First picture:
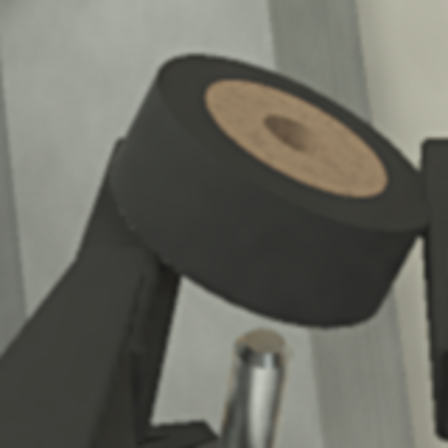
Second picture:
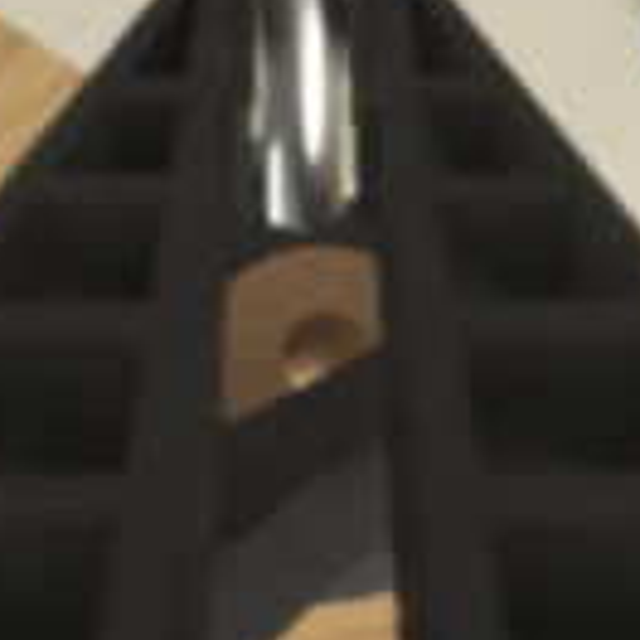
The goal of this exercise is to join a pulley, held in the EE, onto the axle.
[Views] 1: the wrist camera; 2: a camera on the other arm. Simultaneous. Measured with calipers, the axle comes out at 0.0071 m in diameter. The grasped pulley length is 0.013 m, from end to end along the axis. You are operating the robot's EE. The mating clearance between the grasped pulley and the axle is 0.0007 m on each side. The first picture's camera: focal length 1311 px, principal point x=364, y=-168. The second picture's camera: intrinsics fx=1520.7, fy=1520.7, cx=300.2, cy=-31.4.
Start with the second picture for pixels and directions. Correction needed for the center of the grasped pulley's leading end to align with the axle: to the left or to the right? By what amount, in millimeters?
Left, 2 mm

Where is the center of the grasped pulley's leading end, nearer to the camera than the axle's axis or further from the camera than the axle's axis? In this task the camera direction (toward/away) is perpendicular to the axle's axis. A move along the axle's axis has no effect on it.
Nearer

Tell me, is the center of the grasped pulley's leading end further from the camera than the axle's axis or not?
No

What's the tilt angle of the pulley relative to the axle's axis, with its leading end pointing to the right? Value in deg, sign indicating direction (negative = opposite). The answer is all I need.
6.5

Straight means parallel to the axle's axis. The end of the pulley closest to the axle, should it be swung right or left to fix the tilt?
It should be swung left.

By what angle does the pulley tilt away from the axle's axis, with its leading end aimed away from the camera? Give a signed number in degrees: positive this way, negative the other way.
-17.2
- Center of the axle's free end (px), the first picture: x=265, y=340
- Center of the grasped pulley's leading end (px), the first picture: x=246, y=232
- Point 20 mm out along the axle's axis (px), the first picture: x=291, y=189
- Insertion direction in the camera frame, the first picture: [-0.16, 0.96, 0.24]
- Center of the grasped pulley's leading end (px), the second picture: x=328, y=356
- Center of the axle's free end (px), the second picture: x=302, y=211
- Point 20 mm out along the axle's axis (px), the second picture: x=302, y=373
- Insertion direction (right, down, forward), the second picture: [0.00, -0.84, -0.54]
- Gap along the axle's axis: 14 mm
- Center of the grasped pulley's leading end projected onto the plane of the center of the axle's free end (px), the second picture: x=330, y=239
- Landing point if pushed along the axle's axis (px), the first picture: x=229, y=337

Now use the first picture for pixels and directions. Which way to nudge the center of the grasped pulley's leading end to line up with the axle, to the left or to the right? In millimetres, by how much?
Right, 4 mm

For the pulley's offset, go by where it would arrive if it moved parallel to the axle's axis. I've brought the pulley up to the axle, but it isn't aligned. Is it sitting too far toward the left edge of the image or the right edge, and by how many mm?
The left edge, 4 mm
